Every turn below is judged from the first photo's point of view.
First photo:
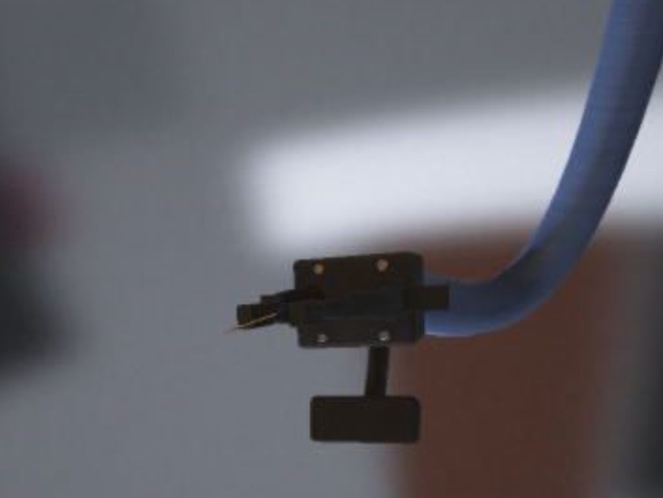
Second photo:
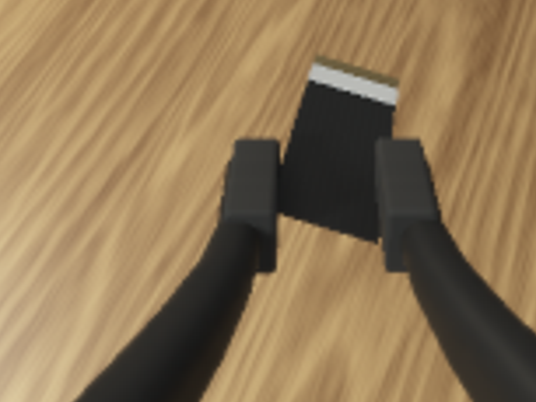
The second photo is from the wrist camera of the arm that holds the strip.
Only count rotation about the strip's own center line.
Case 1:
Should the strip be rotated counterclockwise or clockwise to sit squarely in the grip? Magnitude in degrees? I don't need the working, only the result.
15° clockwise
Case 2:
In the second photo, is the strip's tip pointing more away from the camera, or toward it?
Away
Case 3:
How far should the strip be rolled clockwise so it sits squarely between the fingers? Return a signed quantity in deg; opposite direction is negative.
15
